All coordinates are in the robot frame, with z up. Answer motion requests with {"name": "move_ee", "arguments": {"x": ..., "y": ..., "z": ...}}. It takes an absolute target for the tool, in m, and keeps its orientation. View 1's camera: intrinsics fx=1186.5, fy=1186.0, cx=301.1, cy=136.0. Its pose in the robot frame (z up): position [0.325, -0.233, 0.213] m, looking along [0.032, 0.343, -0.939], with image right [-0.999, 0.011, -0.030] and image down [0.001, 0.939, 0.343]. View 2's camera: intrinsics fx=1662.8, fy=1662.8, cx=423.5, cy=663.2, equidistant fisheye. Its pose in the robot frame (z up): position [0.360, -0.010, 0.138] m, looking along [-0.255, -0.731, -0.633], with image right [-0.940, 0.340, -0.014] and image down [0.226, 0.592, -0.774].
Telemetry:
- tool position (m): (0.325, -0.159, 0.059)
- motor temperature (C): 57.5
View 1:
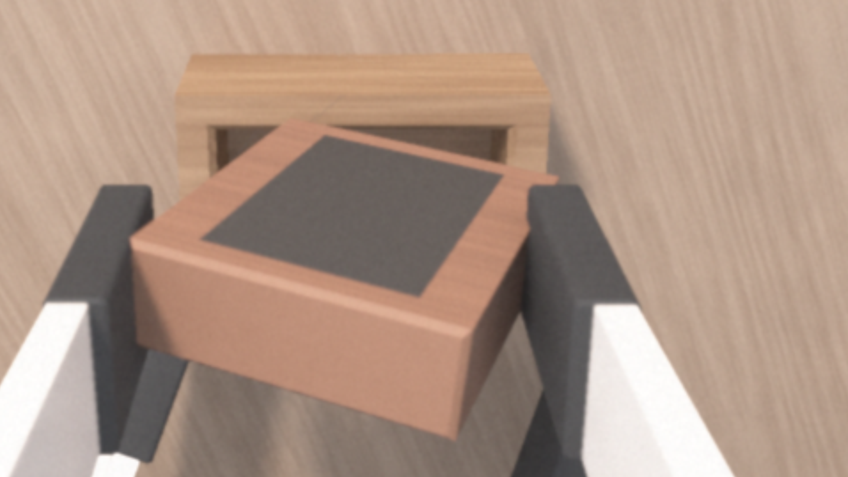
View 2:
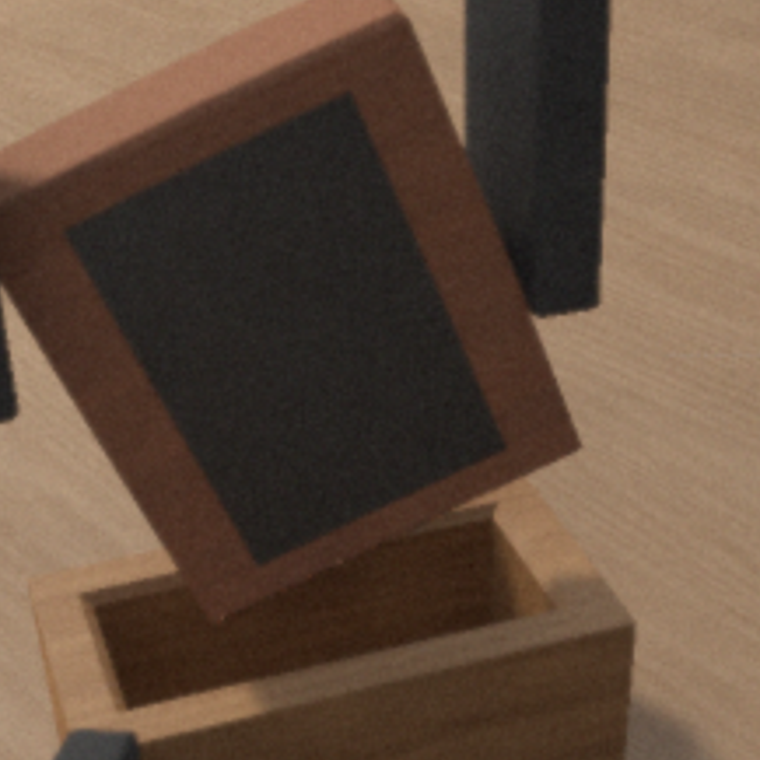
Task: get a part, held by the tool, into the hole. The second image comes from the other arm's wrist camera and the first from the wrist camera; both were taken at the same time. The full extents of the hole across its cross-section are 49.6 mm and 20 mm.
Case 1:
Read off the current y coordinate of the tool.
-0.159 m

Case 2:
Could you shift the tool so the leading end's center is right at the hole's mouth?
{"name": "move_ee", "arguments": {"x": 0.334, "y": -0.156, "z": 0.050}}
